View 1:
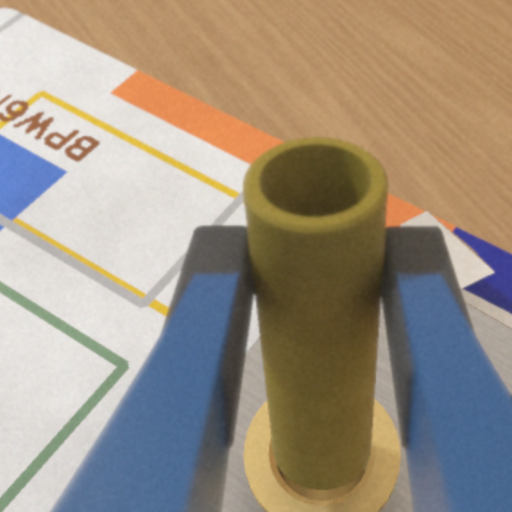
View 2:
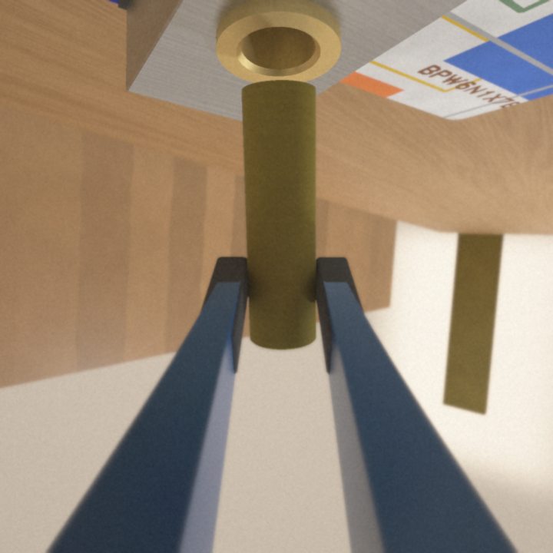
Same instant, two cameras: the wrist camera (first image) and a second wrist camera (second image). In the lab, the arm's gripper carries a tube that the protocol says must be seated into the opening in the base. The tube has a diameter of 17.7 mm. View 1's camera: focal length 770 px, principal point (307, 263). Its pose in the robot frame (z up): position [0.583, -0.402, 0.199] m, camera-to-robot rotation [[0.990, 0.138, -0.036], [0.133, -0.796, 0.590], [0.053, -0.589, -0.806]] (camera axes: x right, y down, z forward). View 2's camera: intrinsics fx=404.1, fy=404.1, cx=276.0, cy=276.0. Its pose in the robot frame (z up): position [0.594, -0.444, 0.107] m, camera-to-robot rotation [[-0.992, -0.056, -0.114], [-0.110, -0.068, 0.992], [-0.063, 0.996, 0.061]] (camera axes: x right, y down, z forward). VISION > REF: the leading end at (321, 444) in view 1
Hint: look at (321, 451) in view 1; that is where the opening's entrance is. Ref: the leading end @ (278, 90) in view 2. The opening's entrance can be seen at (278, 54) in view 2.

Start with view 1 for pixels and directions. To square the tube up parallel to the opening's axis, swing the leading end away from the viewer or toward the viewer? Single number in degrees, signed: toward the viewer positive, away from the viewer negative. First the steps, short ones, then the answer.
If it were straight, the tube would be seen about 17° from end-on
It's seen about 30° from end-on
Its back end leans 30 - 17 = 13° away from the viewer, so its leading end points toward the viewer
So: -13

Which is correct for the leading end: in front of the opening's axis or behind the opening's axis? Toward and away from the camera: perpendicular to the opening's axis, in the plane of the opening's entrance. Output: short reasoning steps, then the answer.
View 1: leading end at (321, 444), opening at (321, 451)
View 2: leading end at (278, 90), opening at (278, 54)
Let g be the gap along the axis, d the offset away from view 1's camera, and s the offset to the right in view 1
s ≈ 0.0 mm
In view 1 it looks 1.3 mm out along the axis: 0.29 g + 0.96 d = 1.3
In view 2 it looks 7.6 mm out along the axis: 0.86 g + 0.51 d = 7.6
Solving: g = 9.8 mm, d = -1.6 mm
So: In front
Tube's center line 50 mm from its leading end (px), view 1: (317, 247)
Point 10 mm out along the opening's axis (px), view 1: (322, 435)
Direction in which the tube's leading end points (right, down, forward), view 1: [0.03, 0.69, 0.72]
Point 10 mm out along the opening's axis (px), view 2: (278, 94)
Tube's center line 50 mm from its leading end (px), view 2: (282, 295)
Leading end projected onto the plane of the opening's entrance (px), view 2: (278, 50)
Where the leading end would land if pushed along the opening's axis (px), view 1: (321, 460)
